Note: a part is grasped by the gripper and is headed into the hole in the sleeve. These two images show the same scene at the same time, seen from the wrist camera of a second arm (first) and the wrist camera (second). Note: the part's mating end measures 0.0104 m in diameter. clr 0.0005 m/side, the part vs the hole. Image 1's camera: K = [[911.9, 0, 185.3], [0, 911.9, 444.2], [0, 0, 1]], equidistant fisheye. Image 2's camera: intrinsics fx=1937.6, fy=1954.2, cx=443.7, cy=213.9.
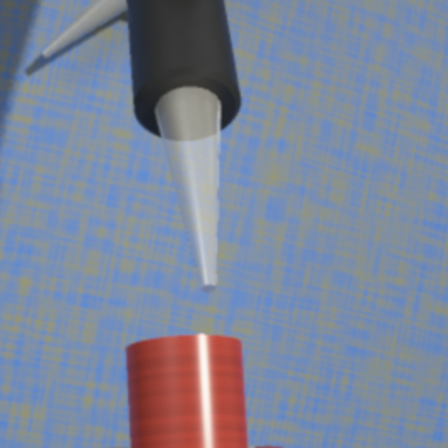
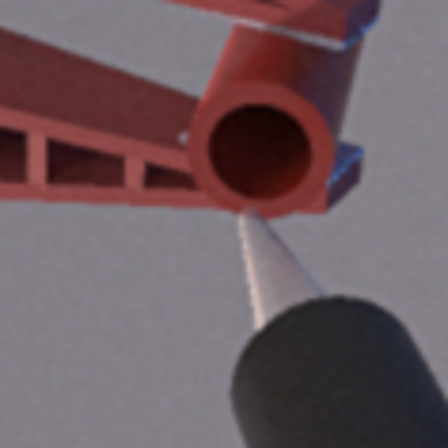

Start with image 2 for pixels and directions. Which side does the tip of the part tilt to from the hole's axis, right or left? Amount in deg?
left, 18.2°
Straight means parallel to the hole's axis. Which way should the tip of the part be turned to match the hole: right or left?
Right
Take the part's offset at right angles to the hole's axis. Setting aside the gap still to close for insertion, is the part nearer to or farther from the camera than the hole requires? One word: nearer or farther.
farther
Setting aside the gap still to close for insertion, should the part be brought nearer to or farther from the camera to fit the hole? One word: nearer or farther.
nearer
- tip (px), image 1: [208, 288]
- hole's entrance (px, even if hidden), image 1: [183, 346]
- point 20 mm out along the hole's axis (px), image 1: [175, 207]
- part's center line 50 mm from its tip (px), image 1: [180, 46]
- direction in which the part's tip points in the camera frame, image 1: [0.08, 0.92, -0.39]
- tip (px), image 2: [248, 216]
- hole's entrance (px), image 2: [260, 152]
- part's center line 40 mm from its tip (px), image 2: [338, 408]
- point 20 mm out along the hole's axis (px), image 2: [232, 232]
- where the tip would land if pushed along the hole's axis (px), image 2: [258, 185]
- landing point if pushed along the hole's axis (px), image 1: [211, 344]
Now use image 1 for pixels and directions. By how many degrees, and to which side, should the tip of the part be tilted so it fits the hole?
2.1° to the left
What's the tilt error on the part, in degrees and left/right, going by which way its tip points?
2.1° right
